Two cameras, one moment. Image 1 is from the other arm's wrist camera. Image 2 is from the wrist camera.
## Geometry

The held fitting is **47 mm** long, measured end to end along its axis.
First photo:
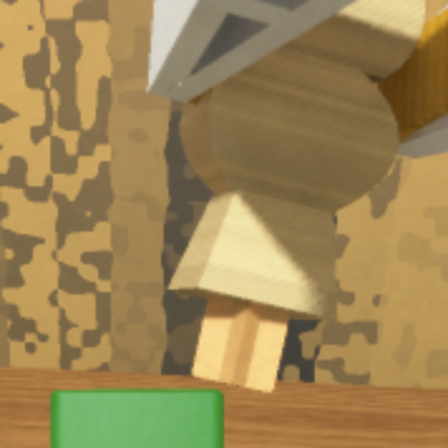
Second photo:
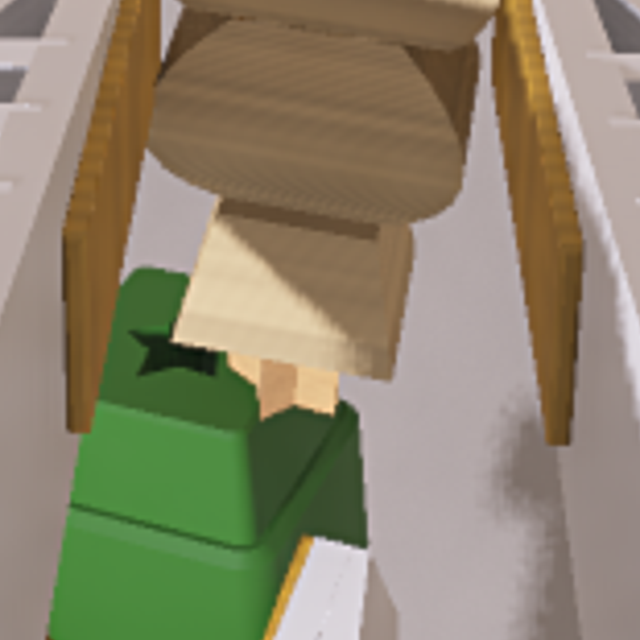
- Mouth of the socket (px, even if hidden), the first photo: (137, 398)
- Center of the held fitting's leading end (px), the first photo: (231, 384)
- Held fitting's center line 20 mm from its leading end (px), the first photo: (272, 201)
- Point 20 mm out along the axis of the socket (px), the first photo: (136, 220)
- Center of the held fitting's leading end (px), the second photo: (289, 377)
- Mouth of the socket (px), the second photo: (185, 343)
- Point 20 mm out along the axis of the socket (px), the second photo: (160, 114)
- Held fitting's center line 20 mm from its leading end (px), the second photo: (308, 176)
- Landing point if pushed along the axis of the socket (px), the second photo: (291, 391)
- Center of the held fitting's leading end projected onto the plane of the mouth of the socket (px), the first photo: (231, 395)
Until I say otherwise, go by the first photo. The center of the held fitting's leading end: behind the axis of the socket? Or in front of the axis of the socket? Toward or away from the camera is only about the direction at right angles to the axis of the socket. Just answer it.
In front
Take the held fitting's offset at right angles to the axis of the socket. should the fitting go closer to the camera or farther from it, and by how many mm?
farther from the camera, 2.4 mm
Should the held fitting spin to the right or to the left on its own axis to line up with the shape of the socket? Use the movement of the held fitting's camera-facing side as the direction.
Left
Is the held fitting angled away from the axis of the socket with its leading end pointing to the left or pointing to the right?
Left
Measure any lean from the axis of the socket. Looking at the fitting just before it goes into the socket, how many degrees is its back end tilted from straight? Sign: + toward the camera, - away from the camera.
+7.6°
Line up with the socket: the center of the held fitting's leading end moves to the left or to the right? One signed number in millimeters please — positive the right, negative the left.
-10.3
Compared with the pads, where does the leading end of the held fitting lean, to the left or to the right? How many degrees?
3.3° left
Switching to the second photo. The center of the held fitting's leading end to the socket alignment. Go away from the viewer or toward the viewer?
Away
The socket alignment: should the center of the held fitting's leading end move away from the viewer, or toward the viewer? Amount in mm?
7.4 mm away
